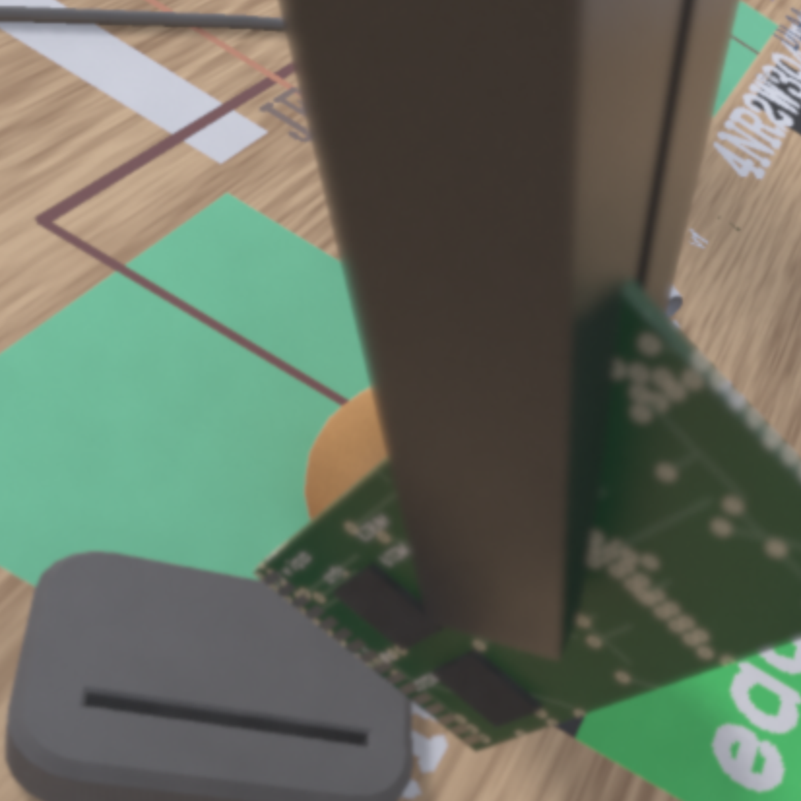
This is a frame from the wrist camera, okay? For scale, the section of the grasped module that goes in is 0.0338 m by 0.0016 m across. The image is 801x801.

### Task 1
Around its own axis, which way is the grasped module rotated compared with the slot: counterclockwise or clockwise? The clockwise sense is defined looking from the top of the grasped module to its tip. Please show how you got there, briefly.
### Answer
Across its tip, its midline runs from (255, 568) to (477, 747)
Matched to the slot, that would run from (231, 623) to (493, 695)
So it's rolled about 25° clockwise
Final answer: Clockwise
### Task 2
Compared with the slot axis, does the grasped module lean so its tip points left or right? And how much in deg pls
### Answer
16° left
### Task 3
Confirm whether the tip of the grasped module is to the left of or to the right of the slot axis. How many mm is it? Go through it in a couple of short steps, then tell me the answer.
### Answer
Tip at (371, 661), slot at (234, 718)
Gap along the axis ≈ 16.5 mm
Pushed straight in, it lands at (335, 735)
Its miss has a component of 99.6 px right
Scale that way ≈ 8.13 px/mm
Offset = 99.6 / 8.13 = 12.3 mm
Final answer: 12.3 mm right
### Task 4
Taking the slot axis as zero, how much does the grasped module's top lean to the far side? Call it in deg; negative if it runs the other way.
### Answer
-15
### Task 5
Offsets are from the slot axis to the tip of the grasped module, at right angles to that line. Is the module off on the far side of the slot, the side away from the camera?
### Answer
Yes
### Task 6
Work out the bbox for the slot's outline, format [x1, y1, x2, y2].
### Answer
[84, 689, 369, 745]
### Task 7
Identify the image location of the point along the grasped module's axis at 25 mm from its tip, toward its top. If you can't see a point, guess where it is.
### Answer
(481, 601)
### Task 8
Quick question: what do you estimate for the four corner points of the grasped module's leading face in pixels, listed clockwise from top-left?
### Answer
(259, 563), (480, 742), (474, 752), (251, 573)
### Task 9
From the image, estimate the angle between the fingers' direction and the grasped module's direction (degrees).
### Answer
39
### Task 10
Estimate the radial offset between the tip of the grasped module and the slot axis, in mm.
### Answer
12.7
